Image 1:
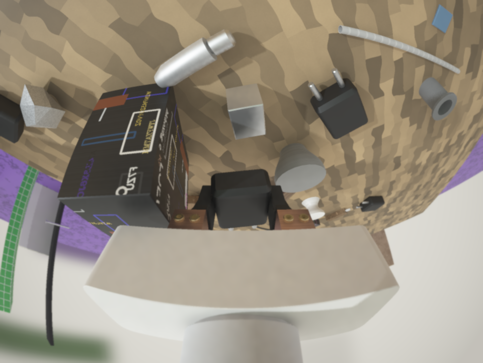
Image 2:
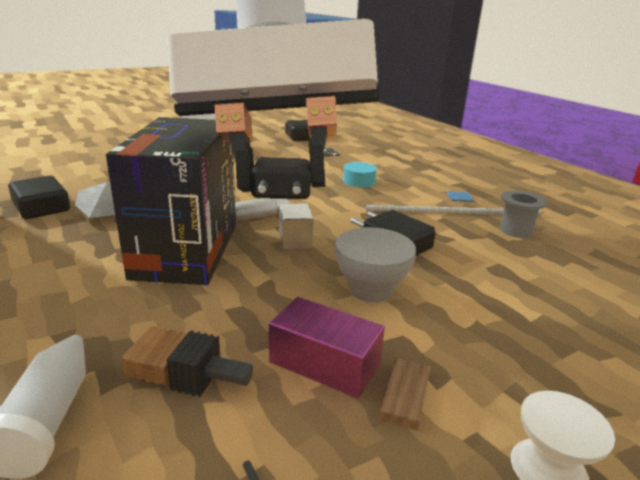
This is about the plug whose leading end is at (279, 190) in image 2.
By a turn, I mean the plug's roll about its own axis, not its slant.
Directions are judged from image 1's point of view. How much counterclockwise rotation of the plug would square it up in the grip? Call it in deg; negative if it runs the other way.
-6

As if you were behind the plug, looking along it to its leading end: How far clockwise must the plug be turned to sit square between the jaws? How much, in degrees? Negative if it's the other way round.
6
